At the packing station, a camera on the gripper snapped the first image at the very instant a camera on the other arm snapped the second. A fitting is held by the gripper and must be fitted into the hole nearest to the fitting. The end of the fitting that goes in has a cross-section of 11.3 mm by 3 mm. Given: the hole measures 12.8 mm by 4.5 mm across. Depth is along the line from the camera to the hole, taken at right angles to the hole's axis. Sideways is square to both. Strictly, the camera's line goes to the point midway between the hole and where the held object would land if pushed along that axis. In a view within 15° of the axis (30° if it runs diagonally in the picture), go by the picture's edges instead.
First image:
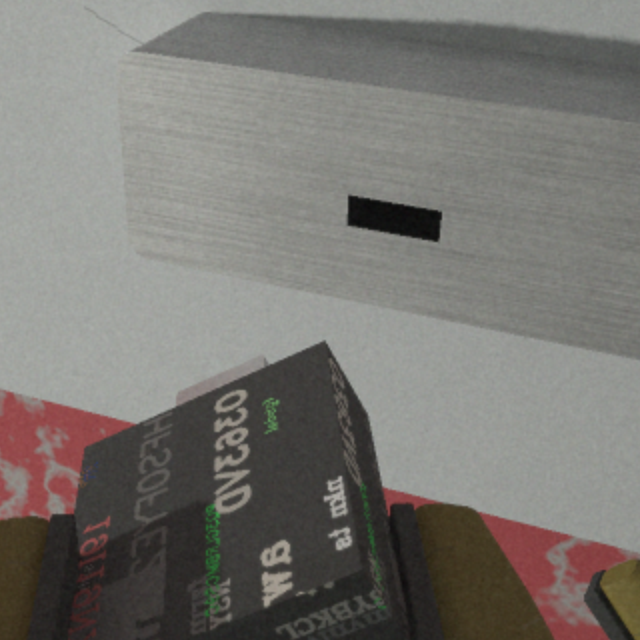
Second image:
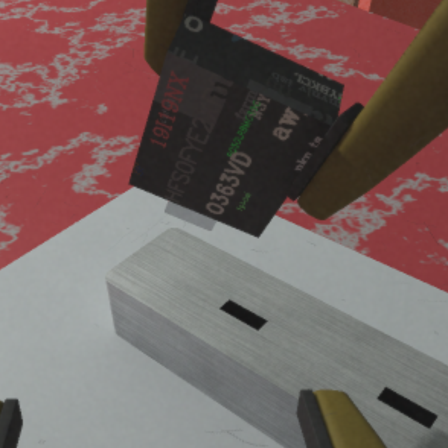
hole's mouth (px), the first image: [393, 218]
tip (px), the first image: [225, 381]
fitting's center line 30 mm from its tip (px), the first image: [228, 571]
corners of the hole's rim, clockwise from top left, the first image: [348, 194], [442, 211], [439, 242], [346, 225]
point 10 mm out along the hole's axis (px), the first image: [370, 249]
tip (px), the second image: [189, 217]
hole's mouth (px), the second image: [243, 314]
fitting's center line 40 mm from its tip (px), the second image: [256, 76]
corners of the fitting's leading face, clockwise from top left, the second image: [168, 203], [212, 221], [209, 231], [165, 212]
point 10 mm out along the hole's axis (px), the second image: [244, 287]
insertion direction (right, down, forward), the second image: [0.02, 0.70, 0.72]
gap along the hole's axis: 32.0 mm
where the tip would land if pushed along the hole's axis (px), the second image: [192, 316]
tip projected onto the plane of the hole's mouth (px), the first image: [320, 263]
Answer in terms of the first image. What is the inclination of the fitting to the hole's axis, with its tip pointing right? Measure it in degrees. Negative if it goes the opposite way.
-21.9
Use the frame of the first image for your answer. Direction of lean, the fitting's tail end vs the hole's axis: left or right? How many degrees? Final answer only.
right, 21.9 degrees
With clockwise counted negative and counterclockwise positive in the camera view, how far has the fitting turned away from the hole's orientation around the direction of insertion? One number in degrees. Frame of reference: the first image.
+27.2°
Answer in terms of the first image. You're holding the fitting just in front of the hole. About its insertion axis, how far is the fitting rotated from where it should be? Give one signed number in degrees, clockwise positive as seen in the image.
-27.2°
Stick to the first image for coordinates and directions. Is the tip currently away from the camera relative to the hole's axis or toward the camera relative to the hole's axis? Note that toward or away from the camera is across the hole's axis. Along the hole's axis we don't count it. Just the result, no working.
away
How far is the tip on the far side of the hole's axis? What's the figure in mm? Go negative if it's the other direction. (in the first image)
12.7
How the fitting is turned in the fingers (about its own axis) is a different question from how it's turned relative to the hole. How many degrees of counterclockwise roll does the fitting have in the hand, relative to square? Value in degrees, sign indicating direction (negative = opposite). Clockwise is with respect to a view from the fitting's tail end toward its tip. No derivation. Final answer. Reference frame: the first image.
27.2
